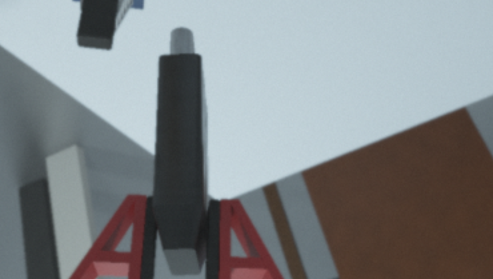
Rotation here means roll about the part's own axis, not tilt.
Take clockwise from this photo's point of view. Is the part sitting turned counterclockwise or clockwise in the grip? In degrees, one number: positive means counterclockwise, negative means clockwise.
6
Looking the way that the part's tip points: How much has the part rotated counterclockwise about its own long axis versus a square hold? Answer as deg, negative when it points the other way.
6
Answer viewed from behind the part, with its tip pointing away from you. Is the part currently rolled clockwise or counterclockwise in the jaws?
Counterclockwise
